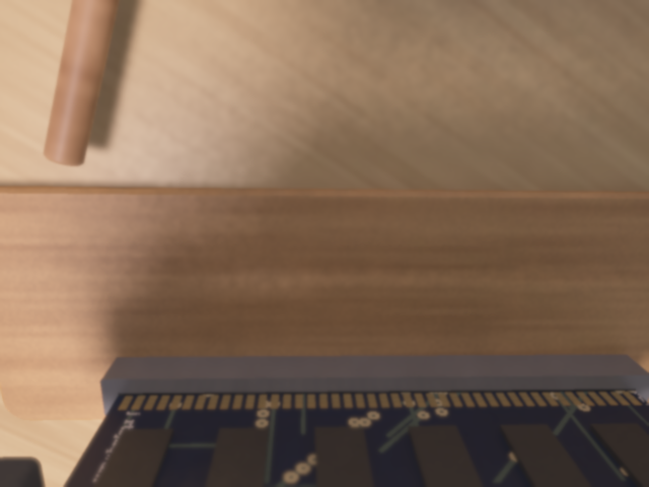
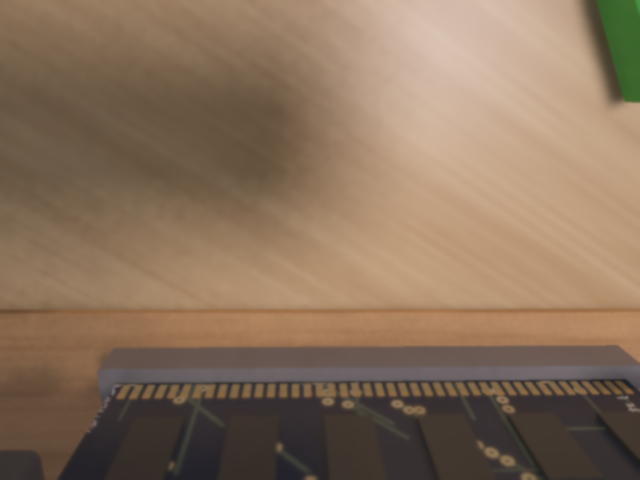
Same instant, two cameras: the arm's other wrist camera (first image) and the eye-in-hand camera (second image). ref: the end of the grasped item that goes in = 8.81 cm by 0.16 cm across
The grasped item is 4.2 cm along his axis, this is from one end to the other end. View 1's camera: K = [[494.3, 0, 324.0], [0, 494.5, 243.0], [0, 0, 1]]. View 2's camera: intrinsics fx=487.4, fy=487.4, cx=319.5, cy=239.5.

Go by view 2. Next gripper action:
It's lined up and straight, so slide it straight in.
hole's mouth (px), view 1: (382, 395)
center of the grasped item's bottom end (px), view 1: (382, 396)
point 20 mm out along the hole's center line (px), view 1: (405, 486)
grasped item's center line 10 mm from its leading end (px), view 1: (392, 436)
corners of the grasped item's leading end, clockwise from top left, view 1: (131, 394), (623, 390), (621, 398), (132, 402)
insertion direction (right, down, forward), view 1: [-0.04, -0.30, 0.95]
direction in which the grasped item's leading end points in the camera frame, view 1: [-0.04, -0.30, 0.95]
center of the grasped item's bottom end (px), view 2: (377, 385)
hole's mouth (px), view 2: (376, 385)
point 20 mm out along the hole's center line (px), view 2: (398, 473)
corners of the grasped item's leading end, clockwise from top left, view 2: (128, 383), (615, 379), (613, 387), (129, 392)
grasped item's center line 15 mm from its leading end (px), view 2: (392, 447)
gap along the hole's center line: 0 mm
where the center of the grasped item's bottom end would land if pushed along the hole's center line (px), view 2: (376, 385)
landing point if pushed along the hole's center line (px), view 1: (381, 396)
